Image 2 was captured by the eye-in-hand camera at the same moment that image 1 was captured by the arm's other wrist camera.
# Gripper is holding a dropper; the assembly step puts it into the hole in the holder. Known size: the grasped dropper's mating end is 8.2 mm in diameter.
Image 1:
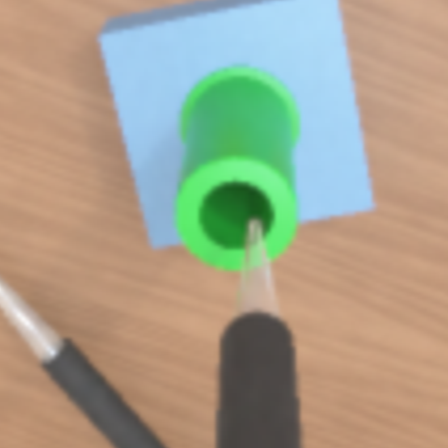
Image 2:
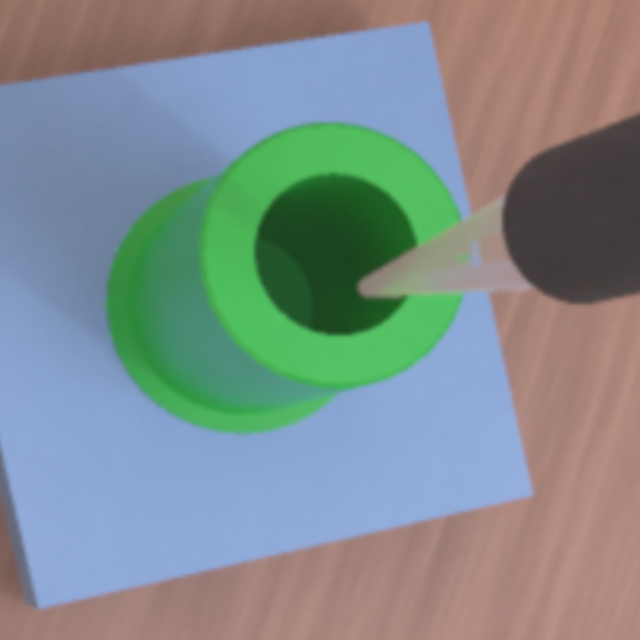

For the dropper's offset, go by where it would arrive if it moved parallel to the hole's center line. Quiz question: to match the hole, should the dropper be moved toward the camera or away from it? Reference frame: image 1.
Away from it
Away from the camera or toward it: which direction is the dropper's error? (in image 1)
Toward the camera.
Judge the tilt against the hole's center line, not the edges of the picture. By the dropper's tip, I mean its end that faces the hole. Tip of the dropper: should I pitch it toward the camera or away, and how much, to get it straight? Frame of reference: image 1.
Toward, 4°
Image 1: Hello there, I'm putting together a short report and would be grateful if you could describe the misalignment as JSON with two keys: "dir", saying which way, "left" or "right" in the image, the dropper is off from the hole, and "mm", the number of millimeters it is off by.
{"dir": "right", "mm": 3}
